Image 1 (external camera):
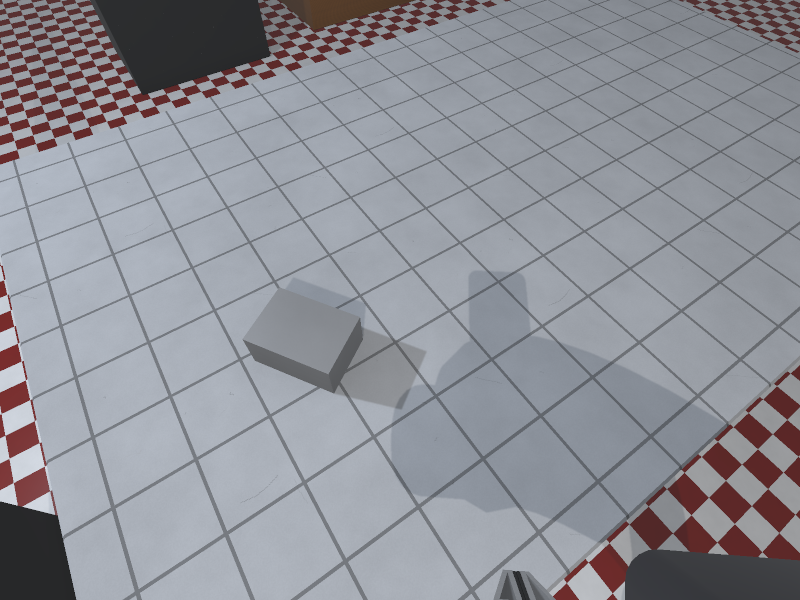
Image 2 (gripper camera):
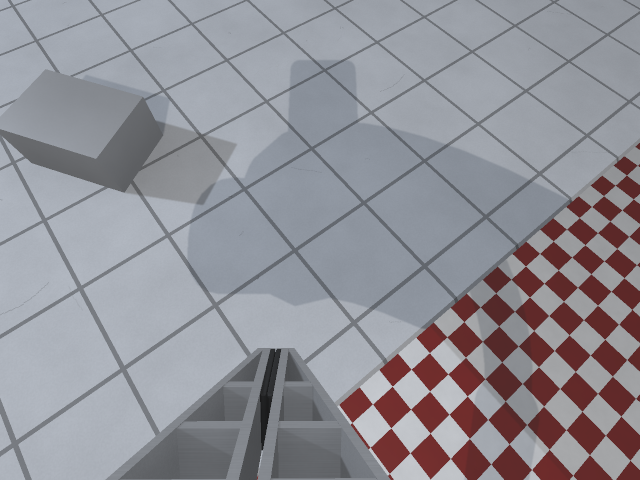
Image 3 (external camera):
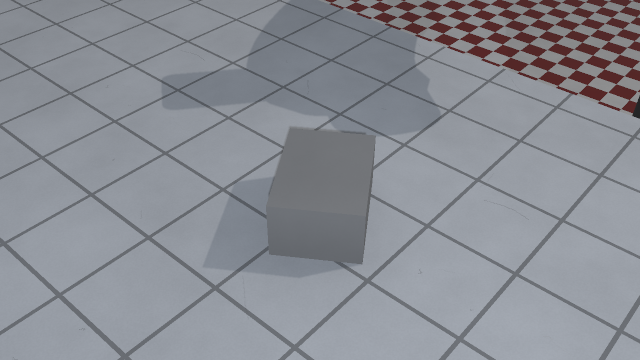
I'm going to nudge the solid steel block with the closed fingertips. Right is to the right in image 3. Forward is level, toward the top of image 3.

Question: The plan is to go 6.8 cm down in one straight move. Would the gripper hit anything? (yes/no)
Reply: yes
